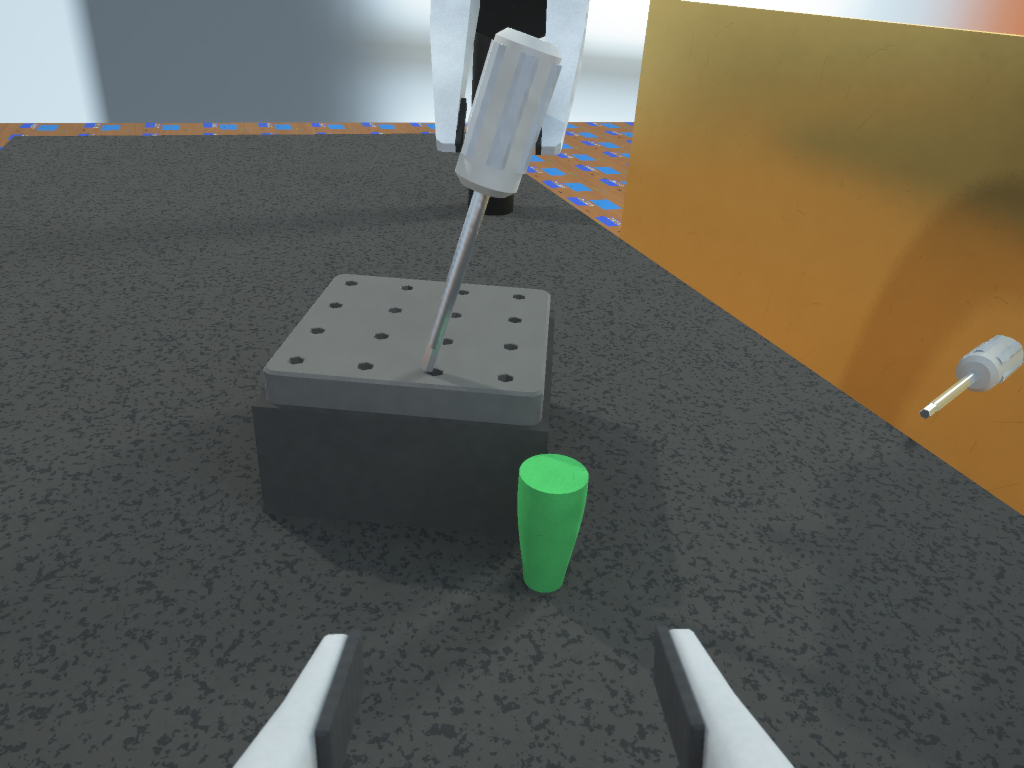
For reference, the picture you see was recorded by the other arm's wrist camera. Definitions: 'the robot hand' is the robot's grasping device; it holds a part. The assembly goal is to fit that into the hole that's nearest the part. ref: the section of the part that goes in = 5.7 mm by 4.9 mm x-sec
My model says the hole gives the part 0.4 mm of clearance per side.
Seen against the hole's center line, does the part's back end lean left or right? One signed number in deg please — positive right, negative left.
16
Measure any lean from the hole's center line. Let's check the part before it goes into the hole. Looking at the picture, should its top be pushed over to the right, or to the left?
Left
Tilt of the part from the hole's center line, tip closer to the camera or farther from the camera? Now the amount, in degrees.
1° closer
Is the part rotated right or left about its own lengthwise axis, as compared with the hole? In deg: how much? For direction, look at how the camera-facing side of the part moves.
Unclear from this view: probably between 14° left and 18° right. I'd look again from closer, or from another side.
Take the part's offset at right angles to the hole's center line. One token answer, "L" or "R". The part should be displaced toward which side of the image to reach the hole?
R
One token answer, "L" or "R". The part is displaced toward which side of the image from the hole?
L
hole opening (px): (435, 371)
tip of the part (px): (426, 369)
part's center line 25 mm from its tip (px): (444, 310)
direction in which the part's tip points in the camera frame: [-0.32, 0.86, 0.41]
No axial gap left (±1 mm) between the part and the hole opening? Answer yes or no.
yes
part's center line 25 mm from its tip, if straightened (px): (426, 308)
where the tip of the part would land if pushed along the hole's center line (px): (426, 370)
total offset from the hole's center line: 3.4 mm
